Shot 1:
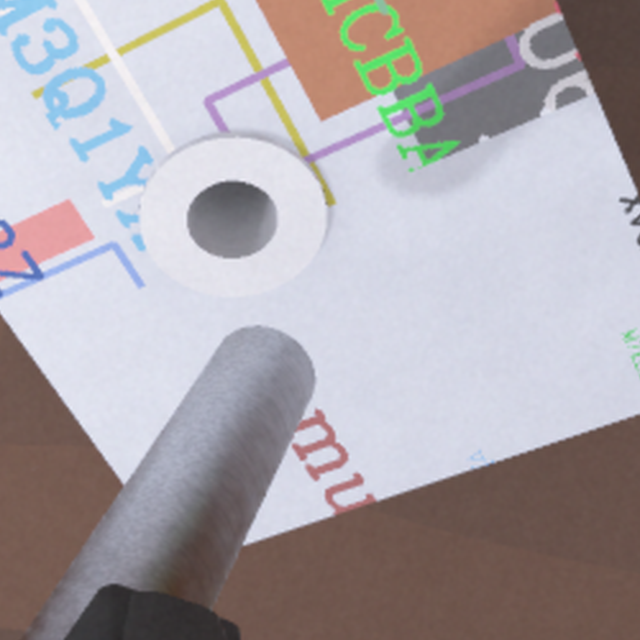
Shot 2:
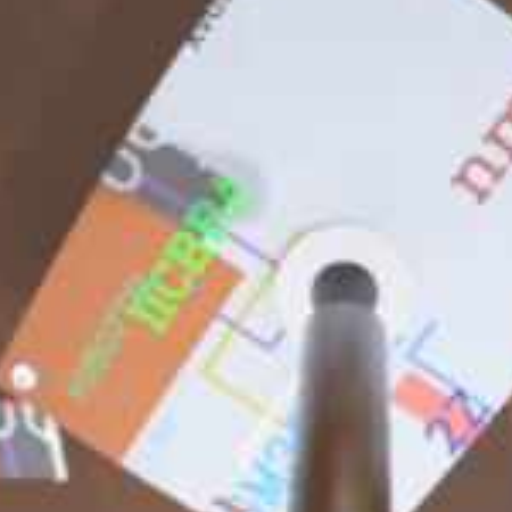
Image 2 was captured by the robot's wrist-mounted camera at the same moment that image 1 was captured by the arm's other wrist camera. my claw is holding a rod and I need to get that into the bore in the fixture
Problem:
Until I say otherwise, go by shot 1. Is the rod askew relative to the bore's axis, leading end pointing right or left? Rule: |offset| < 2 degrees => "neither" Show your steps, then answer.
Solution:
Leading end at (263, 373)
30 mm back along its center line: (175, 528)
If it were straight, that would be at (282, 593)
The difference has a component of 101.7 px left
At about 11.8 px/mm, that's 101.7 / 11.8 = 8.6 mm
Its rear end leans asin(8.6 / 30) = 17° that way, so its leading end points right
Answer: Right
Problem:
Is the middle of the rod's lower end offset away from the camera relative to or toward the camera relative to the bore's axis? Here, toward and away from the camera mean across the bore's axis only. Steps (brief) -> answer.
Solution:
Shot 1: leading end at (263, 373), bore at (232, 220)
Shot 2: leading end at (344, 335), bore at (344, 294)
Let g be the gap along the axis, d the offset away from shot 1's camera, and s the offset to the right in shot 1
s ≈ 2.4 mm
In shot 1 it looks 16.7 mm out along the axis: 0.51 g + 0.86 d - 0.01 s = 16.7
In shot 2 it looks 5.5 mm out along the axis: 0.28 g - 0.51 d - 0.82 s = 5.5
Solving: g = 29.8 mm, d = 1.7 mm
Answer: Away
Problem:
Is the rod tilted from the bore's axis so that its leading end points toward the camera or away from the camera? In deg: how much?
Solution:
Away, 12 degrees
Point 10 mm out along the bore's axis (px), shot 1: (234, 262)
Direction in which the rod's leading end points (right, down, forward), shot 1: [0.41, -0.30, 0.86]
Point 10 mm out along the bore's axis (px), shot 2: (344, 312)
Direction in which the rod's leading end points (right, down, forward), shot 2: [0.02, -0.64, 0.77]
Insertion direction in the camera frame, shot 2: [0.00, -0.34, 0.94]
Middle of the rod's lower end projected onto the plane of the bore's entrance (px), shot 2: (344, 277)
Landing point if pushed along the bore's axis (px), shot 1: (251, 229)
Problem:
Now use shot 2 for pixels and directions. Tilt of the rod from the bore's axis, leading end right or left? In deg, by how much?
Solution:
Right, 1 degree
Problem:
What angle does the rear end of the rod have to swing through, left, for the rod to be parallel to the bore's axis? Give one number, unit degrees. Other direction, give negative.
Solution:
-1
